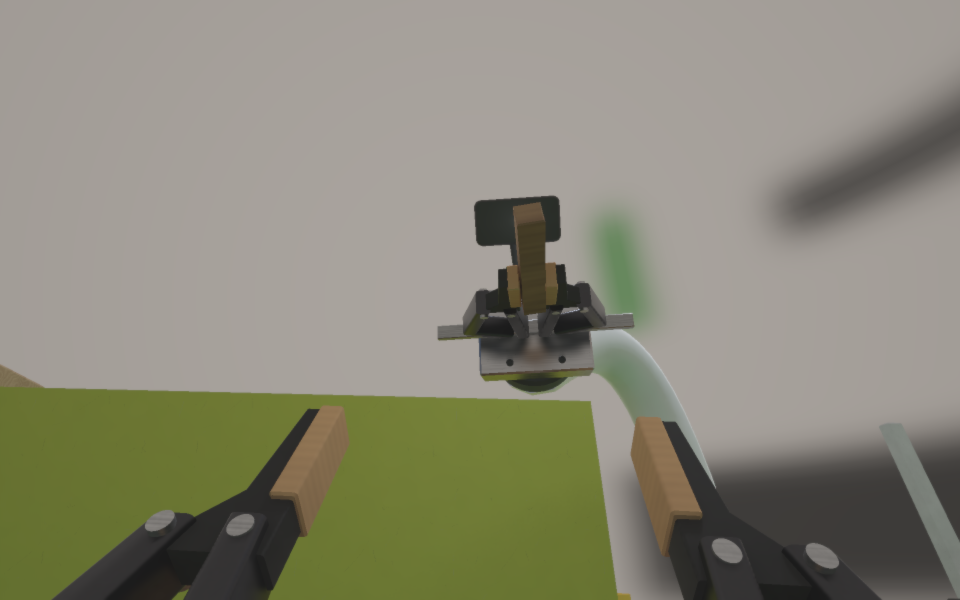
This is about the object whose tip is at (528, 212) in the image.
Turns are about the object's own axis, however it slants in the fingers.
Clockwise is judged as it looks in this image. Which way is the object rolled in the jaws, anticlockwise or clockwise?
anticlockwise
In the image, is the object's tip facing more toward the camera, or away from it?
toward
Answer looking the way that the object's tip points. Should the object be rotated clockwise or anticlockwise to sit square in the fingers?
anticlockwise
